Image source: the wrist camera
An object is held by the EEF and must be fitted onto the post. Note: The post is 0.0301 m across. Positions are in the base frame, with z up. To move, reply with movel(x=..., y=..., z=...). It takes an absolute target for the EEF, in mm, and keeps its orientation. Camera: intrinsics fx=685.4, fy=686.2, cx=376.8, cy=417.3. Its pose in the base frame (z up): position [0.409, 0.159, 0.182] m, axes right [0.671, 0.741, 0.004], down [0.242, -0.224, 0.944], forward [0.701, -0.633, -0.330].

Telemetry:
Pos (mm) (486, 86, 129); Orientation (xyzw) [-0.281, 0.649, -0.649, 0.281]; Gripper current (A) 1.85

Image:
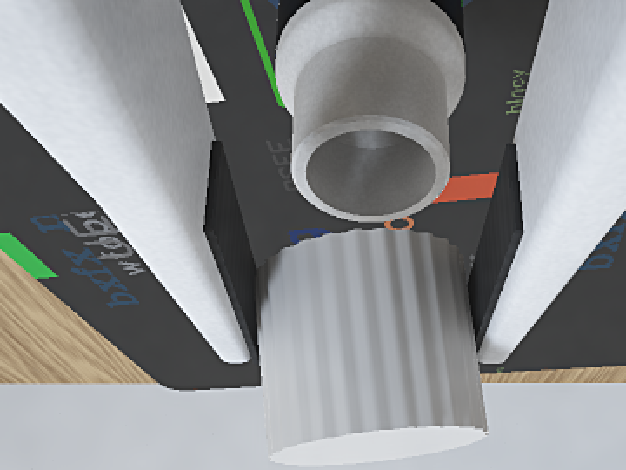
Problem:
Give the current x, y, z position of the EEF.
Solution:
(486, 86, 129)
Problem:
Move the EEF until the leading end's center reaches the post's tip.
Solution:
movel(x=494, y=82, z=102)
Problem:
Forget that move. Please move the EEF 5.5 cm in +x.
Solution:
movel(x=541, y=86, z=129)
